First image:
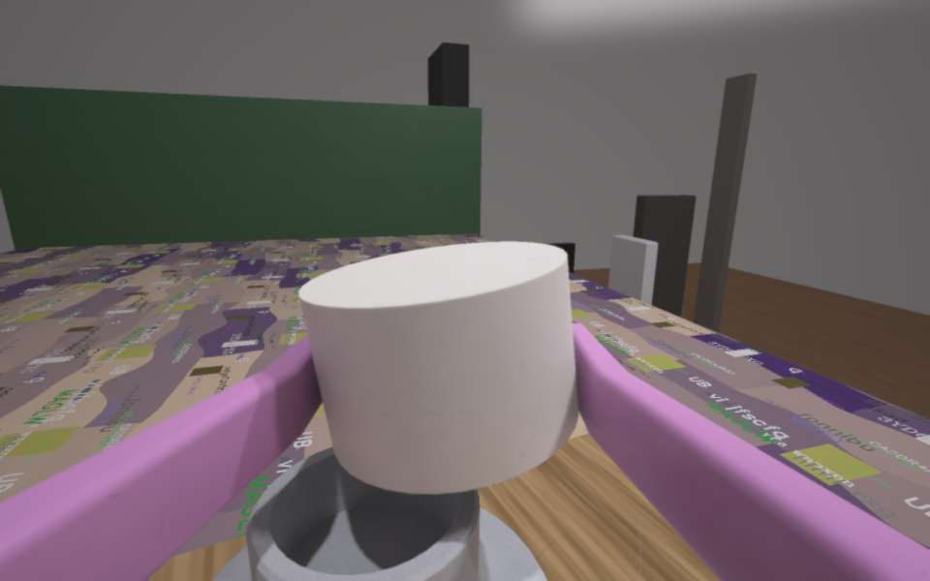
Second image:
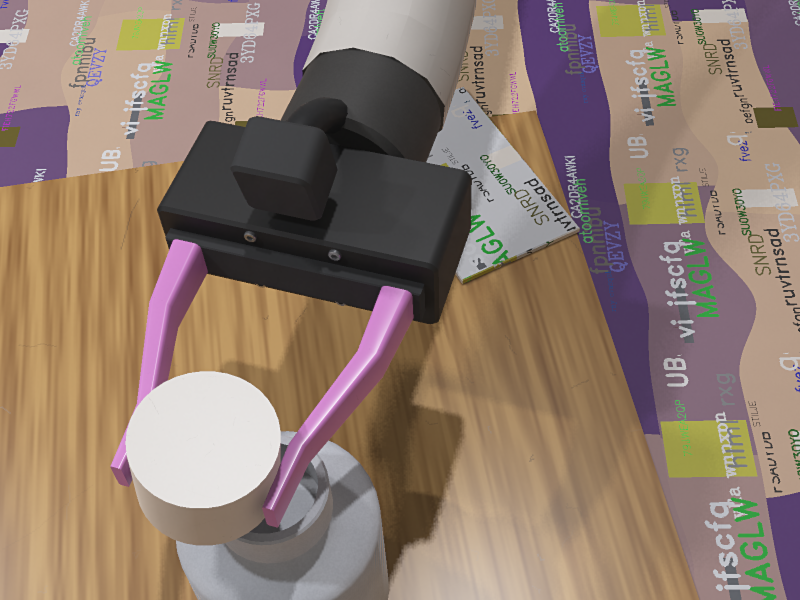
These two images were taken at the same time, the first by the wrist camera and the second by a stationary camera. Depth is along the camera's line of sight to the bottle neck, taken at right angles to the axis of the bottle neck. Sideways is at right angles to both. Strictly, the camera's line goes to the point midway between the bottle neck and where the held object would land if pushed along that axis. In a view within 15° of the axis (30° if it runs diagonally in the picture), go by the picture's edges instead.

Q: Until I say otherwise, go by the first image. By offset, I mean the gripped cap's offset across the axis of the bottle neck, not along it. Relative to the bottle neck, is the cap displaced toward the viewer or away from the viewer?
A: Away from the viewer

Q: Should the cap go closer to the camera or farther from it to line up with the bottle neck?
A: Closer

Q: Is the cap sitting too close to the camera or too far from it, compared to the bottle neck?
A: Too far

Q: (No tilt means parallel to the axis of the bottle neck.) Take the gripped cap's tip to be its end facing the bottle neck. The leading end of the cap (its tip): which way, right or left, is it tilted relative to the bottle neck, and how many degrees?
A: Right, 7.6°

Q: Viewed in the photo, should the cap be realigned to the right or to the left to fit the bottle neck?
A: Left

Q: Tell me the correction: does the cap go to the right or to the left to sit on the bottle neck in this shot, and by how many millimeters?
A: To the left, 18 millimeters
